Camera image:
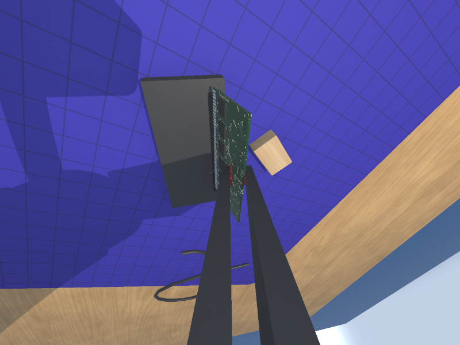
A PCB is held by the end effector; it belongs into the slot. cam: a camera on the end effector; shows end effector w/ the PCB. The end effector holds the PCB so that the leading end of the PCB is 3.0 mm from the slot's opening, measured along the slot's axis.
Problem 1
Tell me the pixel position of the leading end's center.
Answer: [215, 146]
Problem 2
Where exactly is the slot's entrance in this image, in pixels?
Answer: [213, 150]
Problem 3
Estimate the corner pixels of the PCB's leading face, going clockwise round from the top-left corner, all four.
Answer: [212, 90], [215, 90], [216, 184], [215, 185]
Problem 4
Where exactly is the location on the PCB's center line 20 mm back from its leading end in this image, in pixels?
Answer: [227, 161]
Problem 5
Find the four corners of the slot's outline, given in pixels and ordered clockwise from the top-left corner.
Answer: [208, 95], [211, 95], [216, 190], [213, 190]
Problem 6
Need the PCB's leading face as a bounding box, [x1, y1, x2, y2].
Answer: [212, 90, 216, 185]
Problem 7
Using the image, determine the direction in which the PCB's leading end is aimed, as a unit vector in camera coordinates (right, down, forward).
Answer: [-0.46, -0.60, 0.66]
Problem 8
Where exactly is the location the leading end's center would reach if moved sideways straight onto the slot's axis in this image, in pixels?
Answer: [213, 152]
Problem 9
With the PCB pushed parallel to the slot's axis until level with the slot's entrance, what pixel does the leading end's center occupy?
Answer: [214, 144]
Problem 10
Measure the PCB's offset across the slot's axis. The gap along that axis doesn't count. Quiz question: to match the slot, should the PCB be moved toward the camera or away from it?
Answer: Away from it
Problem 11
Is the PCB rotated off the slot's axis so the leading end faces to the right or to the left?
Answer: Left
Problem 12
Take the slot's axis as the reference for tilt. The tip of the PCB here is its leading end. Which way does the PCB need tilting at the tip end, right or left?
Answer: Right
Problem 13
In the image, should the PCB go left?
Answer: Yes
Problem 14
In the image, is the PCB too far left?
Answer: No
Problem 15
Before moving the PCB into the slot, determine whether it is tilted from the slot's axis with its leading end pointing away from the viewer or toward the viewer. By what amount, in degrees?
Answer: 7° toward
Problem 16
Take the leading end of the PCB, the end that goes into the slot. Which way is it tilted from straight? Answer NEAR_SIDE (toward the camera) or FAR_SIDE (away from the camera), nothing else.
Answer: NEAR_SIDE
